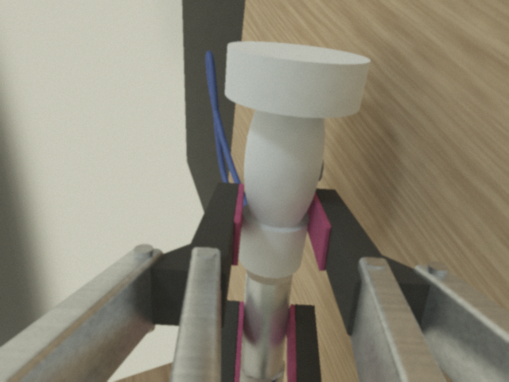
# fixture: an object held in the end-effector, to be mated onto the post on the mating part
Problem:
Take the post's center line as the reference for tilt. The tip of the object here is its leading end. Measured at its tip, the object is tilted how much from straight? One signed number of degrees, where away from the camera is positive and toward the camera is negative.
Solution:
+8°
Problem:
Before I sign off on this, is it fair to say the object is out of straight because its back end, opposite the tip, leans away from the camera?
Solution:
No
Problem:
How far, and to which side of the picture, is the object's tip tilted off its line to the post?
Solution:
2° to the left
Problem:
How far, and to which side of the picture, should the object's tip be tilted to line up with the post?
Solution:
2° to the right
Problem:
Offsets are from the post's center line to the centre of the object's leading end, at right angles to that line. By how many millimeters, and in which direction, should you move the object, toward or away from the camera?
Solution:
4.4 mm away from the camera
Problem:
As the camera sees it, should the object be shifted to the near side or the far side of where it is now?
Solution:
the far side
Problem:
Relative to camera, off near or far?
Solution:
Near
